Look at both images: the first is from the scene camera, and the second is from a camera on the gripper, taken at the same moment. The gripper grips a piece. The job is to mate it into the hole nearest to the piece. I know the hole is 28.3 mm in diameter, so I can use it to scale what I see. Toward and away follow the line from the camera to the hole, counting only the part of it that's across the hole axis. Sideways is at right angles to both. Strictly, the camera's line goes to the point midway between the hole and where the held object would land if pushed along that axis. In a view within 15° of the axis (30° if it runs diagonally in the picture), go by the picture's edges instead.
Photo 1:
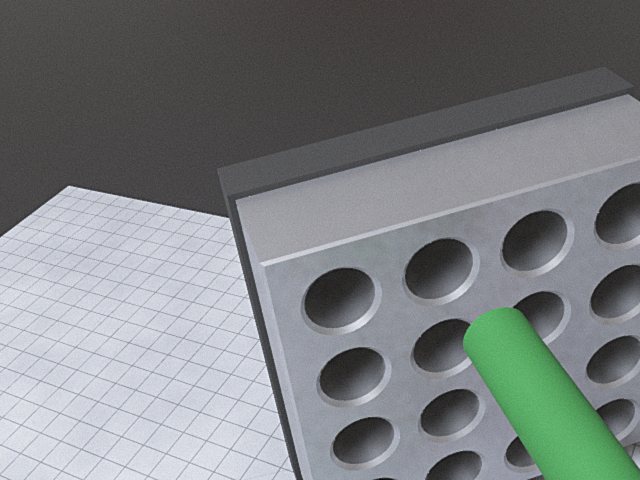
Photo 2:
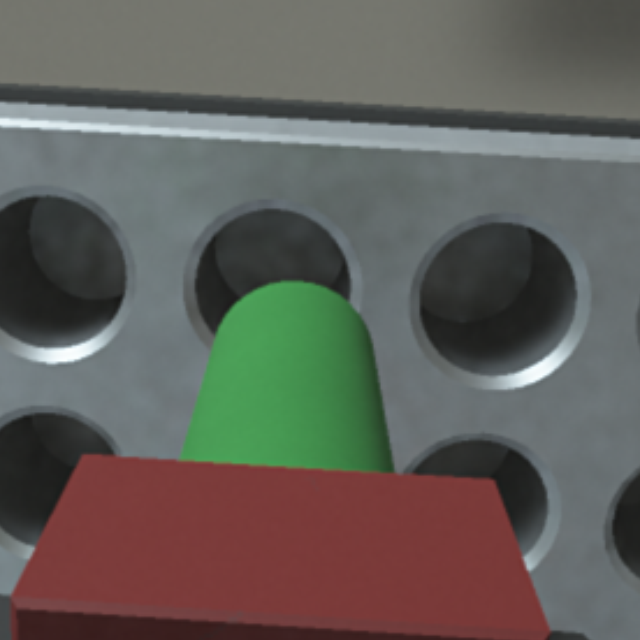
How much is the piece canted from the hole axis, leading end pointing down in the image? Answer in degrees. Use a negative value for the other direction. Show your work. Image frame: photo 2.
Leading end at [293, 357]
50 mm back along its center line: [285, 489]
If it were straight, that would be at [285, 474]
The difference has a component of 14.7 px down in the image
At about 8.54 px/mm, that's 14.7 / 8.54 = 1.7 mm
Its rear end leans asin(1.7 / 50) = 2° that way, so its leading end points up in the image
=> -2
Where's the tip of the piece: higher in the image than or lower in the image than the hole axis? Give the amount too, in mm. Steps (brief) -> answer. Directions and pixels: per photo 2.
Leading end at [293, 357], hole at [272, 289]
Gap along the axis ≈ 35.3 mm
Pushed straight in, it lands at [296, 306]
Its miss has a component of 17.0 px down in the image
Scale that way ≈ 5.47 px/mm
Offset = 17.0 / 5.47 = 3.1 mm
=> 3.1 mm lower
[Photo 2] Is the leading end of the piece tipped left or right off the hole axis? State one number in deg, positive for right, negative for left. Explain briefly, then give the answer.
Leading end at [293, 357]
50 mm back along its center line: [285, 489]
If it were straight, that would be at [285, 474]
The difference has a component of 0.3 px right
At about 9.13 px/mm, that's 0.3 / 9.13 = 0.0 mm
Its rear end leans asin(0.0 / 50) = 0° that way
=> 0
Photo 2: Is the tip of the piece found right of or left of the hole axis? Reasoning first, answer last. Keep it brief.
Leading end at [293, 357], hole at [272, 289]
Gap along the axis ≈ 35.3 mm
Pushed straight in, it lands at [296, 306]
Its miss has a component of 24.5 px right
Scale that way ≈ 5.57 px/mm
Offset = 24.5 / 5.57 = 4.4 mm
=> Right
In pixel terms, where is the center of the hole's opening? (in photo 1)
[441, 272]
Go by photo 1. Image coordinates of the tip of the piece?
[492, 330]
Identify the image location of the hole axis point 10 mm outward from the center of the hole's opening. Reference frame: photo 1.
[451, 287]
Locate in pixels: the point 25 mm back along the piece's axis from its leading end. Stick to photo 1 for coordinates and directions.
[525, 379]
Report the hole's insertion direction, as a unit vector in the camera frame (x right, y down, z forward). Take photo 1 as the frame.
[-0.27, -0.52, 0.81]
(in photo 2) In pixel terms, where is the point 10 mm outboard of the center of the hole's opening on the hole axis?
[270, 301]
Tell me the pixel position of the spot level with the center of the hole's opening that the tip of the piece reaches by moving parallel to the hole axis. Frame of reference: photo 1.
[452, 274]
